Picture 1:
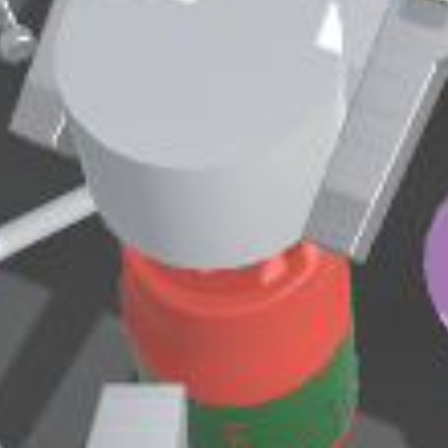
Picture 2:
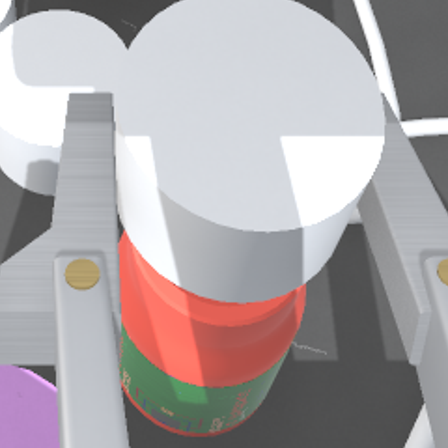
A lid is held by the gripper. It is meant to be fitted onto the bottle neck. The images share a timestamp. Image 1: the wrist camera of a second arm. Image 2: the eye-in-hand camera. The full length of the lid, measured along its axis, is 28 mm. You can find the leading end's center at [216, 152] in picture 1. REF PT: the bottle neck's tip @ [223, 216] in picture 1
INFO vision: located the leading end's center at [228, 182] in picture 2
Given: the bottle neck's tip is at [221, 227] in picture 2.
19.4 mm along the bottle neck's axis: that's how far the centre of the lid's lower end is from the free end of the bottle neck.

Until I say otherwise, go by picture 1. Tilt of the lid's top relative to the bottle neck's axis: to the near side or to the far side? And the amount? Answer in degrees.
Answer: 0.4 degrees to the far side
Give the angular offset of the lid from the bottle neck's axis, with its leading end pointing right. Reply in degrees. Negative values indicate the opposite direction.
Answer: 0.1
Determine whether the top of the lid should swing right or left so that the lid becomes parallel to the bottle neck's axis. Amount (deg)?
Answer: 0.1 degrees right
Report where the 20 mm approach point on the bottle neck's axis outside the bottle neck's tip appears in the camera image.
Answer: [211, 149]
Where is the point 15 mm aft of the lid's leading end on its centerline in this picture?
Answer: [207, 96]
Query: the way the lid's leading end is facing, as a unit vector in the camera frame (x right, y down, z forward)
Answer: [0.04, 0.61, 0.79]
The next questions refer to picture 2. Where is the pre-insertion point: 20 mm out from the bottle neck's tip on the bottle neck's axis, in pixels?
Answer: [232, 179]
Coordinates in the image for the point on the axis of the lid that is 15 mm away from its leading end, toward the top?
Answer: [239, 140]
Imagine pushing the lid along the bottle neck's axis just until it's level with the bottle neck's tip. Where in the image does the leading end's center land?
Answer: [217, 229]
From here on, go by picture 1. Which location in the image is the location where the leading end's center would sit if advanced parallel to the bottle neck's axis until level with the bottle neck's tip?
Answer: [227, 216]
